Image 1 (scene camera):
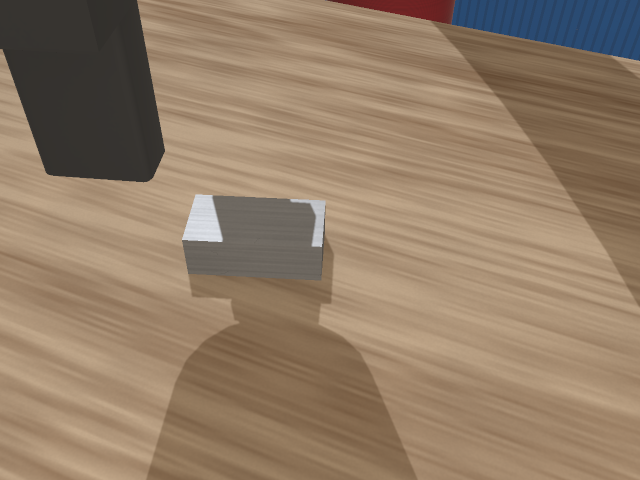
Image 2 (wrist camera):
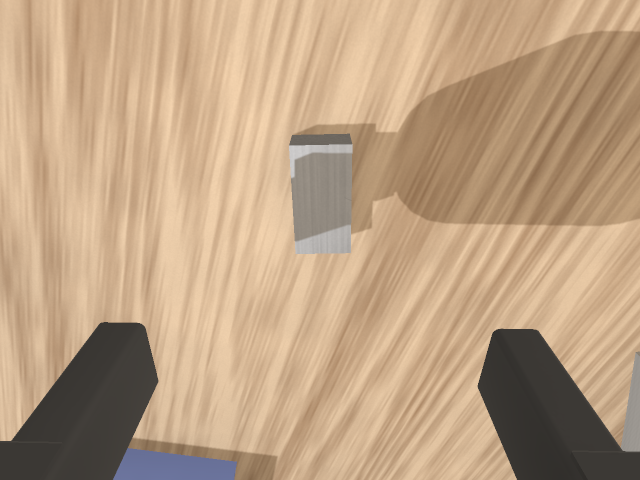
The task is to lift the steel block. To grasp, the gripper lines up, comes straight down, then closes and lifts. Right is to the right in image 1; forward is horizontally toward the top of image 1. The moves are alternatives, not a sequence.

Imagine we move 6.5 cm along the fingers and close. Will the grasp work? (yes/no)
yes

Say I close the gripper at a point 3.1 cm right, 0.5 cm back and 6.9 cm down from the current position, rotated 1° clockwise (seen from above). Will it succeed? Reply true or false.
true

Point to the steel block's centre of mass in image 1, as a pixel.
(257, 236)

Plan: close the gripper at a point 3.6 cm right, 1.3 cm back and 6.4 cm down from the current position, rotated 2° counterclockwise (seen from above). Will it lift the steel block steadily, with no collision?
Yes.

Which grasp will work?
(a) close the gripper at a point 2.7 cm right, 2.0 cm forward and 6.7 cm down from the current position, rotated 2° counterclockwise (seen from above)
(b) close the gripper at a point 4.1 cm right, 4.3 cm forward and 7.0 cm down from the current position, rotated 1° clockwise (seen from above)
(a)

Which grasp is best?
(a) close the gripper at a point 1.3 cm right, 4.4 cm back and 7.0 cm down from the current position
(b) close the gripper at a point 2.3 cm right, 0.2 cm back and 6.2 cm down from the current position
(b)
